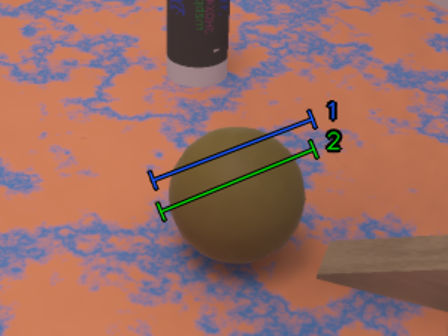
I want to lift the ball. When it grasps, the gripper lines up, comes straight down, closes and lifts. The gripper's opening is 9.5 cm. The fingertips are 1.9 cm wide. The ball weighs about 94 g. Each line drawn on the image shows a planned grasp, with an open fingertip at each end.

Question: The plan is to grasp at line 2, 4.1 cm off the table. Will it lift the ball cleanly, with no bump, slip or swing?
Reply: Yes
